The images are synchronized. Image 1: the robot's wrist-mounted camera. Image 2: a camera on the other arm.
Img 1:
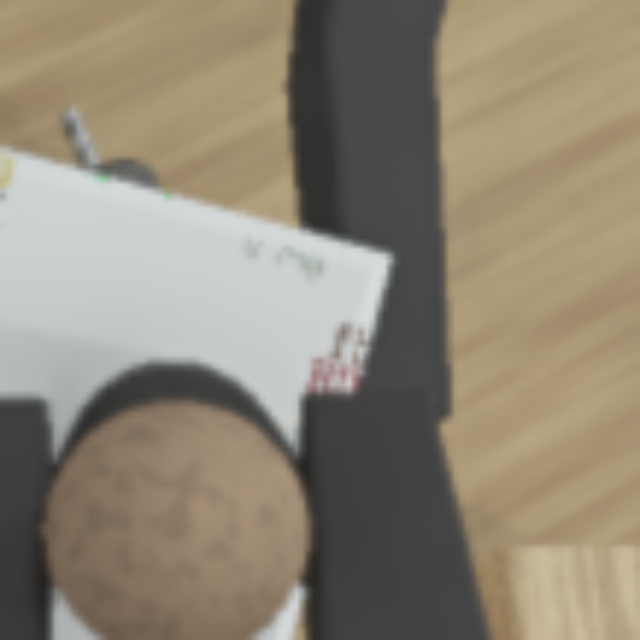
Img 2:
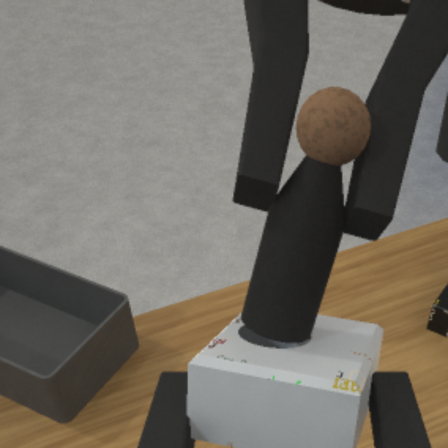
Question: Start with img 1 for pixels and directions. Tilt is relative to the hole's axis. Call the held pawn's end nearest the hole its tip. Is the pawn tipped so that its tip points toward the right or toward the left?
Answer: Its tip points toward the right.
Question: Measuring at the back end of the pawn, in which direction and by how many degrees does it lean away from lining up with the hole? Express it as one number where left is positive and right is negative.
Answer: +10°
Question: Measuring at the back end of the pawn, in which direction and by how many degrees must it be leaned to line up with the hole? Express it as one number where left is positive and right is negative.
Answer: -10°
